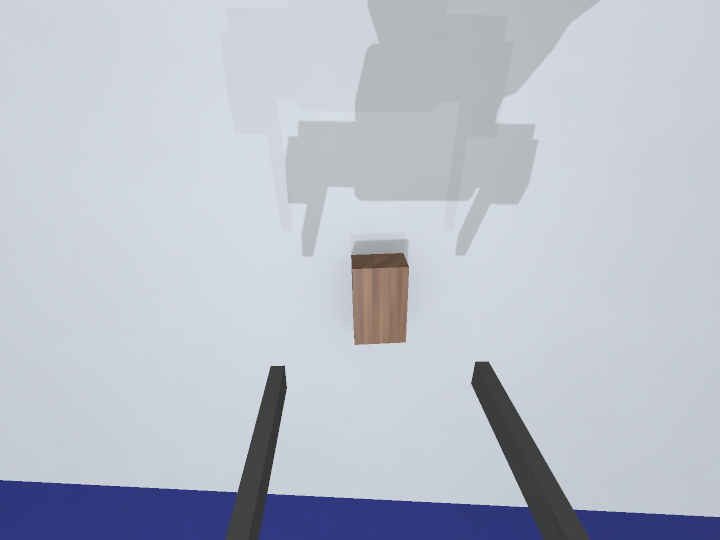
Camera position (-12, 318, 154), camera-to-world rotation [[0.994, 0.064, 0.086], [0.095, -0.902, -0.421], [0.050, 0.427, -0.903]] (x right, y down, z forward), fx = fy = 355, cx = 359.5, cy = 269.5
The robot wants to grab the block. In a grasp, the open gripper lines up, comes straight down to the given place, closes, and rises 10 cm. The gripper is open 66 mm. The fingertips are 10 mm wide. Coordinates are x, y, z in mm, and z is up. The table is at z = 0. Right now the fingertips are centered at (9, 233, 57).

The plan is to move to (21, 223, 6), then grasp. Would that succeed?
Yes
